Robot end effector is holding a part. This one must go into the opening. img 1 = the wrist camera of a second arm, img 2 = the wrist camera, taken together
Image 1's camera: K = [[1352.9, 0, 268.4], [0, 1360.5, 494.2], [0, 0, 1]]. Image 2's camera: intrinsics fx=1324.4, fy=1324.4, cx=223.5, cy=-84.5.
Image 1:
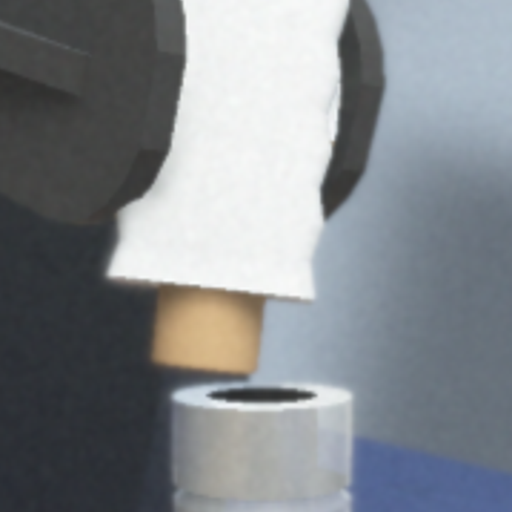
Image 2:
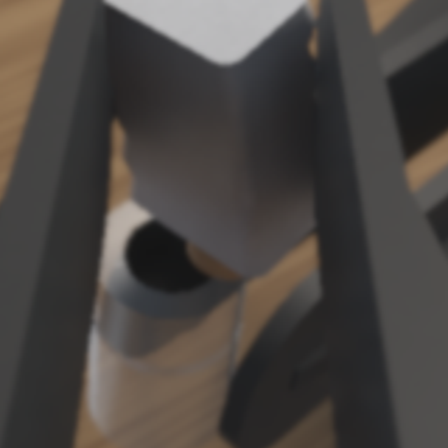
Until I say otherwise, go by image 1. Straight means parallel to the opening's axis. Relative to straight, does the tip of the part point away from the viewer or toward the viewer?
toward
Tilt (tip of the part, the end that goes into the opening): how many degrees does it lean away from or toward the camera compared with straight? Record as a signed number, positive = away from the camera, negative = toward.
-7°
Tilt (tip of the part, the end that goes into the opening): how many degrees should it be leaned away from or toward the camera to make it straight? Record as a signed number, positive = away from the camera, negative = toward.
7°
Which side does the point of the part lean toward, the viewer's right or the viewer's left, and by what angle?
The viewer's left, 7°
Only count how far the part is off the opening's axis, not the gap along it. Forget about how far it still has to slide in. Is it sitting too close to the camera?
Yes
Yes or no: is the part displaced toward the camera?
Yes
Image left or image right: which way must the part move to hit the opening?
Image right
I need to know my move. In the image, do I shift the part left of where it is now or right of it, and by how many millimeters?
Right of it, 4.6 mm
